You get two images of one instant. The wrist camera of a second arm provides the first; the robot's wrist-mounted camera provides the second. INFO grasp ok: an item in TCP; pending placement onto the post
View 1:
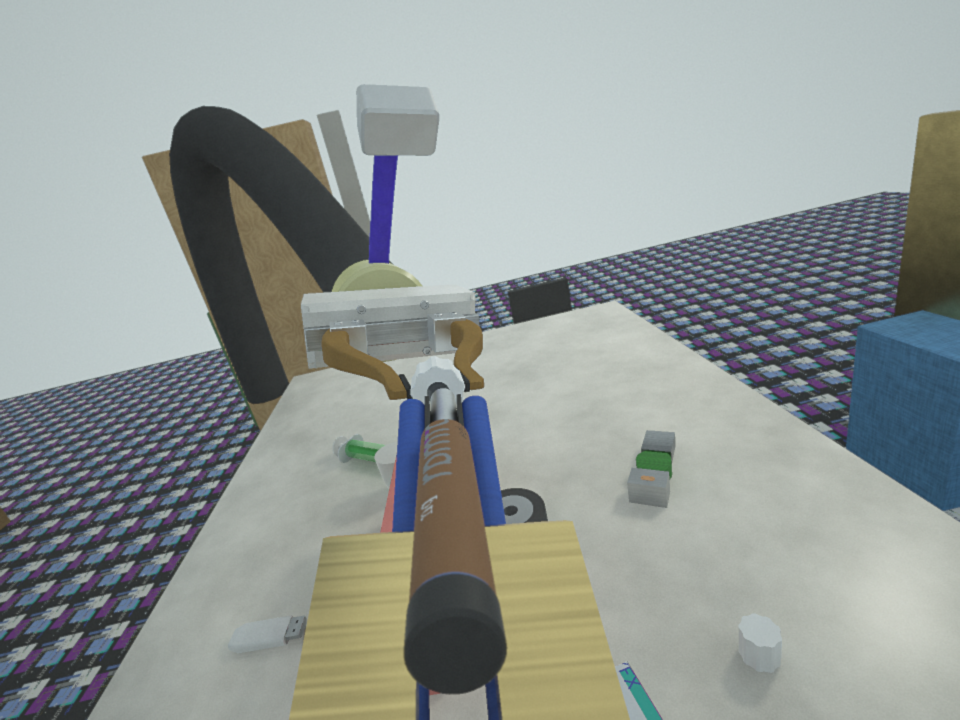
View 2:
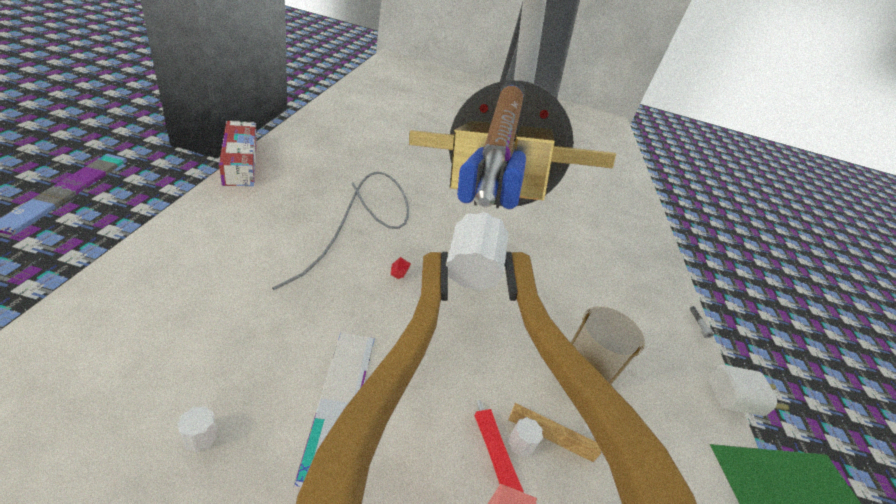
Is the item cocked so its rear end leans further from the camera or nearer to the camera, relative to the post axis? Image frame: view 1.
Further

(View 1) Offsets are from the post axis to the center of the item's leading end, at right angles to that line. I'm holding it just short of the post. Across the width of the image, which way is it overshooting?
To the left.

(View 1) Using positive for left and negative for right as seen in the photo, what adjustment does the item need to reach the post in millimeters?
-1 mm

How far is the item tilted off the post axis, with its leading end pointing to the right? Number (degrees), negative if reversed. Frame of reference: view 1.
1.8

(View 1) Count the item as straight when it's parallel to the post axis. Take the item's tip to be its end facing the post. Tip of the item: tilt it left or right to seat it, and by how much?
Left by 1.8°

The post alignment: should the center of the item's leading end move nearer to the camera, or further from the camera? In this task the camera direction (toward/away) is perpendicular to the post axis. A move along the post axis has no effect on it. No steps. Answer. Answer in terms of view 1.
Nearer

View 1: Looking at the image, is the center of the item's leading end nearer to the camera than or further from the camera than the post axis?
Further

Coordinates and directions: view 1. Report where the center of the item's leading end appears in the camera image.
(438, 393)

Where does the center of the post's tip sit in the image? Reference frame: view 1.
(442, 398)

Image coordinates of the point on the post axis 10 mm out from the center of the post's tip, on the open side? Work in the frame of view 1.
(442, 388)

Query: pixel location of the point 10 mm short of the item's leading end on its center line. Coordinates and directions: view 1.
(437, 385)

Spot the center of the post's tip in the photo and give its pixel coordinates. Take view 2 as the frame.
(484, 201)

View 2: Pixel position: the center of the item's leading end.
(481, 231)

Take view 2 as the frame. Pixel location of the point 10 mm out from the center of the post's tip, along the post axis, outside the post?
(479, 220)

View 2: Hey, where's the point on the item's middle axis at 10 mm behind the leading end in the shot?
(477, 253)

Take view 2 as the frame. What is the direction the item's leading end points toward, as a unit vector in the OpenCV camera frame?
[0.19, -0.73, 0.66]

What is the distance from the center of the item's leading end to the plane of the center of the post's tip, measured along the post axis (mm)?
13

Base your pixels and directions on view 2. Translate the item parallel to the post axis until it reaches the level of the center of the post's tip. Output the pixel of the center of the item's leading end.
(487, 207)

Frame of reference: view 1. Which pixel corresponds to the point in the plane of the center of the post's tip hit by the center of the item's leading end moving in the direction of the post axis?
(438, 406)

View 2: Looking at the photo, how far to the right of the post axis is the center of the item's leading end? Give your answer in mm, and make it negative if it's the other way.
2

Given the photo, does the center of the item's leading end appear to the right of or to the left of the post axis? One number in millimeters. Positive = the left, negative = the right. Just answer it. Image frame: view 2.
-2
